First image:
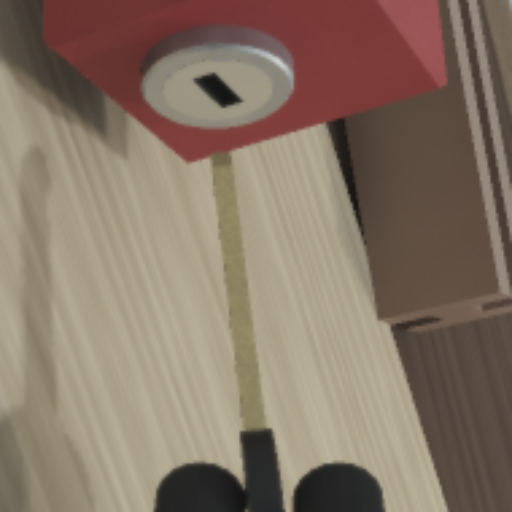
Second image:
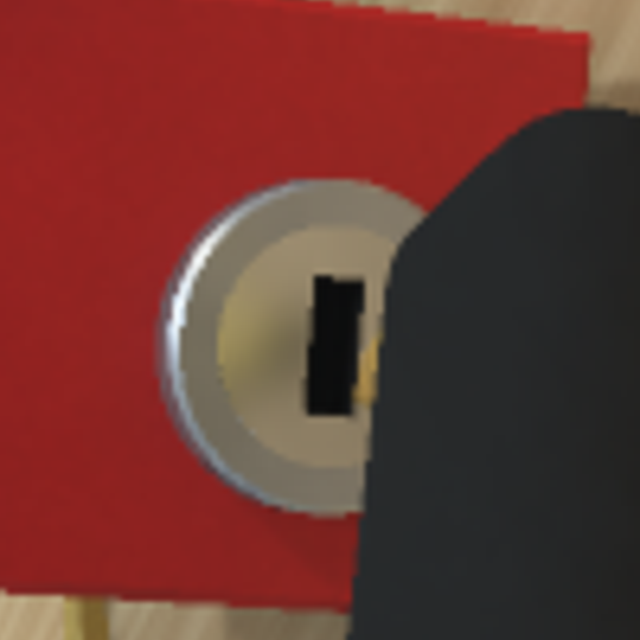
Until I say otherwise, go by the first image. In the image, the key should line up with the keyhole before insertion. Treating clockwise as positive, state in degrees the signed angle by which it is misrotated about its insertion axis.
+26°
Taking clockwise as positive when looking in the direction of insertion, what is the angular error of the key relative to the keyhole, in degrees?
26°
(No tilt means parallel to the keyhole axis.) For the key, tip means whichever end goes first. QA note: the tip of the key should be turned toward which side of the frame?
Right
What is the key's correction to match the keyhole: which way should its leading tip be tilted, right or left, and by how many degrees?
Right, 4 degrees
